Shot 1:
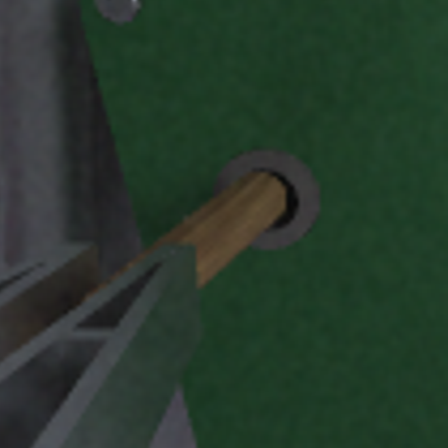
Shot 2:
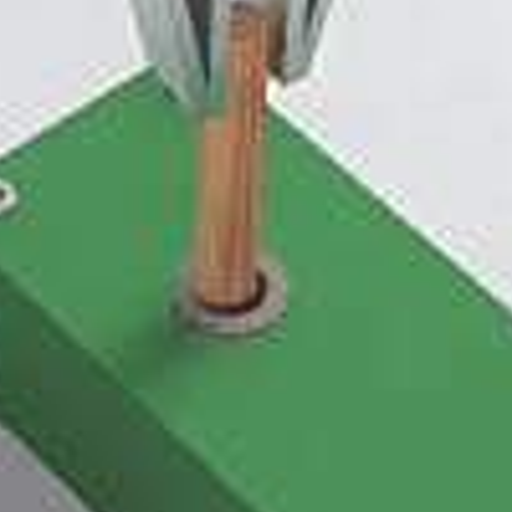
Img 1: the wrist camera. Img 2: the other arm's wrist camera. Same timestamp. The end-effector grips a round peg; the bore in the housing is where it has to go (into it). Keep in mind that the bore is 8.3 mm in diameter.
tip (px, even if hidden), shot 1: (260, 196)
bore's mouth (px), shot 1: (265, 200)
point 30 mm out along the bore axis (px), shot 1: (151, 297)
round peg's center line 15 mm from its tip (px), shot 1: (208, 240)
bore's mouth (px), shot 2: (231, 287)
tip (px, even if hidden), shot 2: (225, 285)
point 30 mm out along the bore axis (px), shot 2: (240, 94)
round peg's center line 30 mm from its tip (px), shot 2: (233, 91)
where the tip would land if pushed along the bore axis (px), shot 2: (224, 285)
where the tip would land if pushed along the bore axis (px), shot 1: (261, 196)

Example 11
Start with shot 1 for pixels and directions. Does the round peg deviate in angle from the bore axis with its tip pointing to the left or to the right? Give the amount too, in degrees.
0.0°

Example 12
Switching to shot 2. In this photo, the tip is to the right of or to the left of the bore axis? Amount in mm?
left, 0.7 mm
